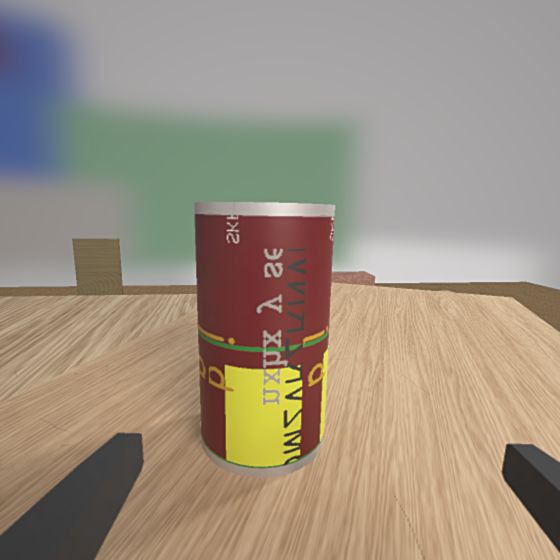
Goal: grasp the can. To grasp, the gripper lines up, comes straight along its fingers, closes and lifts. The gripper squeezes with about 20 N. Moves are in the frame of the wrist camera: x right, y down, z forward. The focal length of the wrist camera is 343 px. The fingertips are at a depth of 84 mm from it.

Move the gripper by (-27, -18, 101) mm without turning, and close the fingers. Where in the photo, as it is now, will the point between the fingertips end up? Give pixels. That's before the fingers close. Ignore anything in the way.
(248, 324)

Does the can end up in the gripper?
Yes

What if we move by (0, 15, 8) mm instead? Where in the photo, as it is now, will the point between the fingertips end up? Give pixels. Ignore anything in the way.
(318, 494)

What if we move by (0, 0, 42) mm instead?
(307, 395)

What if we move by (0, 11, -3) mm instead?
(323, 507)

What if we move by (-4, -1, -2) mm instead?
(305, 453)
